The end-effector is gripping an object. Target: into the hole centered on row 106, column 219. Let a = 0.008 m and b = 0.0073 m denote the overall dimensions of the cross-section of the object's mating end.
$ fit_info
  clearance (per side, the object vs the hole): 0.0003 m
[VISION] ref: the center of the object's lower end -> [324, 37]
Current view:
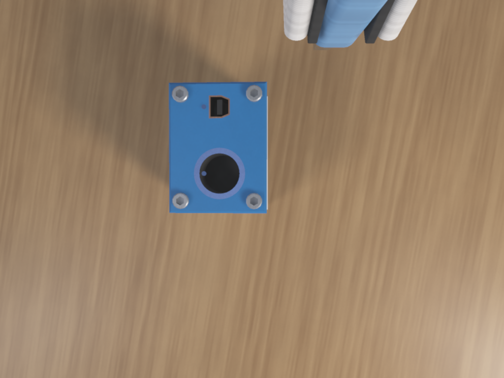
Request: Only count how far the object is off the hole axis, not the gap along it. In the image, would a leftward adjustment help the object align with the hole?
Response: Yes

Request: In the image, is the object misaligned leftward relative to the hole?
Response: No

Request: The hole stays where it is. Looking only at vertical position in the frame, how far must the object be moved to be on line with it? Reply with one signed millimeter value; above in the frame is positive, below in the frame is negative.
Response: -12.4 mm

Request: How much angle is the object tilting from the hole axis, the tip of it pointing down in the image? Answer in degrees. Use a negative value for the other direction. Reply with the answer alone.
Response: -2

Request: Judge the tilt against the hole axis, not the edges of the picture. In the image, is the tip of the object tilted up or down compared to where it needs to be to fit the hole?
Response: up

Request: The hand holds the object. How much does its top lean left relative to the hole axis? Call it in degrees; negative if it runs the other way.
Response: -2

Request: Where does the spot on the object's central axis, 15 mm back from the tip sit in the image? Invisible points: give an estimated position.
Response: [336, 16]

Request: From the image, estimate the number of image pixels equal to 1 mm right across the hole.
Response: 2.3

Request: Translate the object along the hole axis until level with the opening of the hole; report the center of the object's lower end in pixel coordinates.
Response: [308, 76]

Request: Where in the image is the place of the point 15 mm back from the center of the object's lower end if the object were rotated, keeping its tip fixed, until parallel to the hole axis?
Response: [334, 14]
